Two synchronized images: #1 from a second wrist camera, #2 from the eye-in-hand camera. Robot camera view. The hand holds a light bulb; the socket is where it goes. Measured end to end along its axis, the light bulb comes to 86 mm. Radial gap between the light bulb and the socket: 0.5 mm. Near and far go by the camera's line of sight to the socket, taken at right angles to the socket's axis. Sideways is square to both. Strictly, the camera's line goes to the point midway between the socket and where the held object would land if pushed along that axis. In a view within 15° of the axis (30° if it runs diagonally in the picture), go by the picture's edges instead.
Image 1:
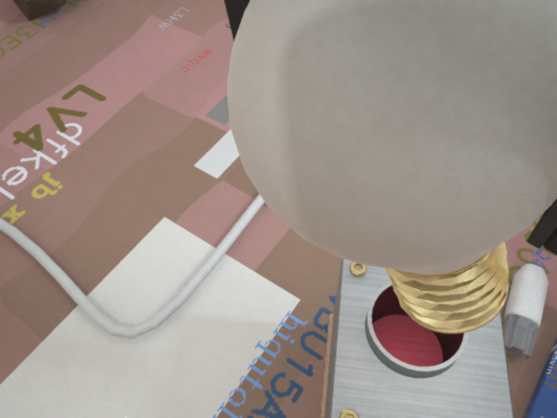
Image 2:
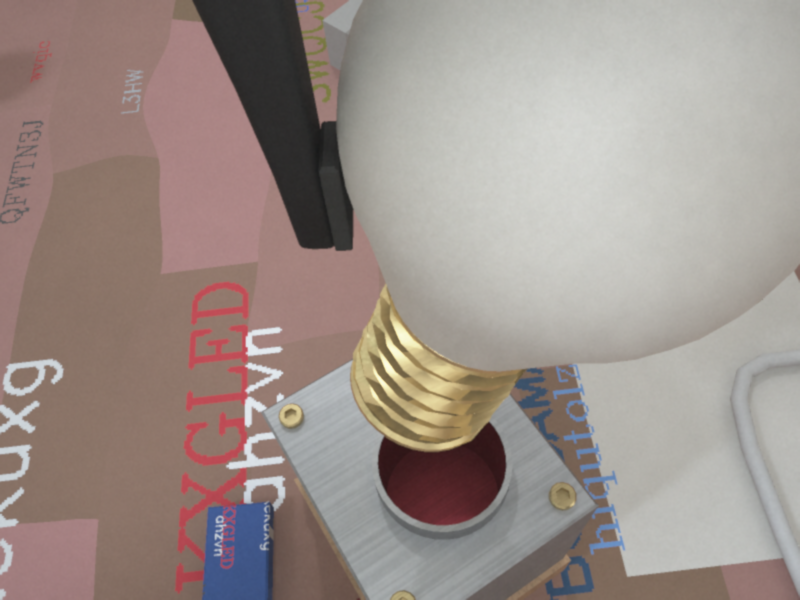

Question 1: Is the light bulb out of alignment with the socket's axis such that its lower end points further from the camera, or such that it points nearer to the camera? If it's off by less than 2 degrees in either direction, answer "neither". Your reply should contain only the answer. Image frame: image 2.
Nearer
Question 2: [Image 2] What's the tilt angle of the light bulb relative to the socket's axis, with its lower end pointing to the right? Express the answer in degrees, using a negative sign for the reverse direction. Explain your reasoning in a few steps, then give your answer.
Lower end at (418, 387)
50 mm back along its center line: (546, 176)
If it were straight, that would be at (404, 206)
The difference has a component of 147.5 px to the right
At about 8.48 px/mm, that's 147.5 / 8.48 = 17.4 mm
Its tail end leans asin(17.4 / 50) = 20° that way, so its lower end points to the left
Final answer: -20
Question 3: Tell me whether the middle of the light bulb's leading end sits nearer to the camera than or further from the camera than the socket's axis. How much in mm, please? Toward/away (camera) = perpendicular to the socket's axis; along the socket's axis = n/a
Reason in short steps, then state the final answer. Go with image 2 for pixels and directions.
Image 2: lower end at (418, 387), socket at (441, 460)
Image 1: lower end at (451, 287), socket at (417, 321)
Let g be the gap along the axis, d the offset away from image 2's camera, and s the offset to the right in image 2
s ≈ -3.8 mm
In image 2 it looks 12.3 mm out along the axis: 0.32 g + 0.95 d + 0.04 s = 12.3
In image 1 it looks 11.1 mm out along the axis: 0.44 g - 0.89 d + 0.1 s = 11.1
Solving: g = 31.3 mm, d = 2.6 mm
Final answer: Further, 2.6 mm
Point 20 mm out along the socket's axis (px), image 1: (432, 291)
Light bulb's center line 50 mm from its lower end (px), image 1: (410, 134)
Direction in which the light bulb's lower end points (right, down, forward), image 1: [0.38, 0.63, 0.68]
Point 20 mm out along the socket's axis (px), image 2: (441, 424)
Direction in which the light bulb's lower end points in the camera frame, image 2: [-0.29, 0.61, 0.74]
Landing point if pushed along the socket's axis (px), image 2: (423, 449)
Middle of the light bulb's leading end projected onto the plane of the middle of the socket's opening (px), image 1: (424, 335)
